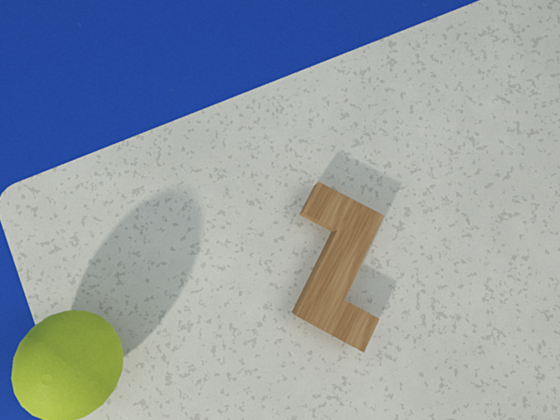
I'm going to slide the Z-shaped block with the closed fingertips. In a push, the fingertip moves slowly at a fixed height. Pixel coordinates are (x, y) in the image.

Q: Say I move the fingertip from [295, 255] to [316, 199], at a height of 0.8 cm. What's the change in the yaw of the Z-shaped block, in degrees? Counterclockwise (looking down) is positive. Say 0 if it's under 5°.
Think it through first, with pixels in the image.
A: In the image, it goes mostly up.
The center of mass is at [337, 264].
The push's line passes left of the center of mass.
Pushing up, left of the center of mass, turns it clockwise.
Answer: -15
